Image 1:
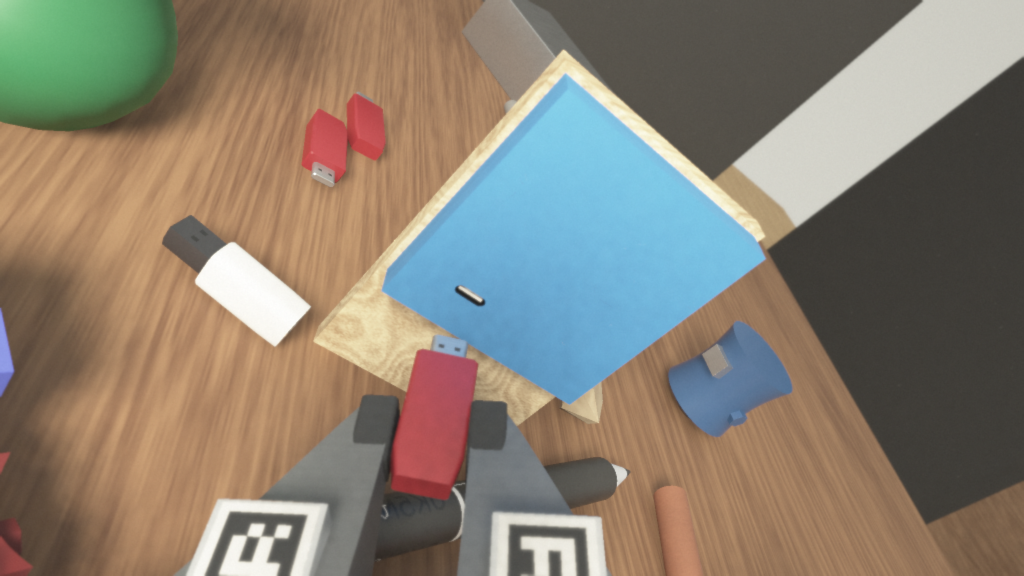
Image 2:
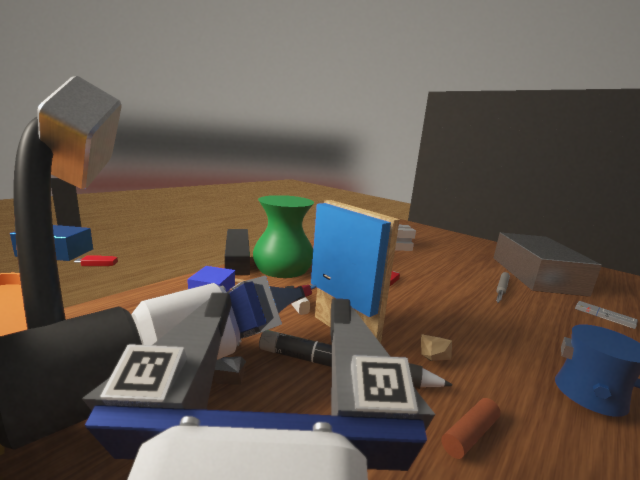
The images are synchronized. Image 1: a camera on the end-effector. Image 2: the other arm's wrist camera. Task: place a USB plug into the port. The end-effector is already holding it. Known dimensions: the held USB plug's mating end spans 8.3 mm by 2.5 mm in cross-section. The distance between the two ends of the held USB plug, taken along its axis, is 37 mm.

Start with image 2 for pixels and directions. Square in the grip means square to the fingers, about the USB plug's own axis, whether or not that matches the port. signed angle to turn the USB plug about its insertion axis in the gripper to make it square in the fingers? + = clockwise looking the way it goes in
-10.4°

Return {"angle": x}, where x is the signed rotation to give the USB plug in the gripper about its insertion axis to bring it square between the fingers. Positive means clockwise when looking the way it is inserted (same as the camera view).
{"angle": -10.4}

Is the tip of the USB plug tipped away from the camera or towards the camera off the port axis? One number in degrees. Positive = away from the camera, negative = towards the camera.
-3.3

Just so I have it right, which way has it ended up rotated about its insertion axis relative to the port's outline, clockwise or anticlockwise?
Anticlockwise

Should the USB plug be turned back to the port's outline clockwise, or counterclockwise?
clockwise

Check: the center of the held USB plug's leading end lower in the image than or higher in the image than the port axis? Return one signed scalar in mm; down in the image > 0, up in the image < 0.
4

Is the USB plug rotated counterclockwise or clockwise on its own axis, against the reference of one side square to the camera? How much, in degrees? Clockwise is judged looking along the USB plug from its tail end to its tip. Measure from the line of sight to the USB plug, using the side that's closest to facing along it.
Hard to tell from this view: somewhere between 21.0 degrees clockwise and 12.0 degrees counterclockwise. A closer look or another angle would help.

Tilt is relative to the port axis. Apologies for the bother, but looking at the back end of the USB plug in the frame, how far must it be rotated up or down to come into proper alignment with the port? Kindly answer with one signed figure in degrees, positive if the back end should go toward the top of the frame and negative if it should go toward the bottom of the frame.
+5.4°

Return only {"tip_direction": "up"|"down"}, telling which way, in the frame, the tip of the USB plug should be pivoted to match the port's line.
{"tip_direction": "down"}

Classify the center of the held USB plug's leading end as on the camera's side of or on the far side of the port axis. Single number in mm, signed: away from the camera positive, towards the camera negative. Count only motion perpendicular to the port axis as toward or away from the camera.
3

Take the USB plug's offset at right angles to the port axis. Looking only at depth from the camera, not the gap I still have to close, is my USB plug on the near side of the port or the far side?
It's on the far side.
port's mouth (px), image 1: (470, 296)
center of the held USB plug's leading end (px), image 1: (450, 340)
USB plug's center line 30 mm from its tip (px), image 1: (428, 453)
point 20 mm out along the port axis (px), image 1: (464, 354)
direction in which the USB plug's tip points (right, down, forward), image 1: [0.08, -0.68, 0.73]
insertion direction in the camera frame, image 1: [0.01, -0.62, 0.78]
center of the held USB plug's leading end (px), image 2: (313, 286)
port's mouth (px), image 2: (326, 276)
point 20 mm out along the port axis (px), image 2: (306, 282)
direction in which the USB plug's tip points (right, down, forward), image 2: [0.75, -0.25, 0.61]
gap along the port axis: 12 mm
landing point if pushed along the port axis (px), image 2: (325, 282)
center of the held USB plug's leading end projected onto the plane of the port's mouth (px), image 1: (454, 307)
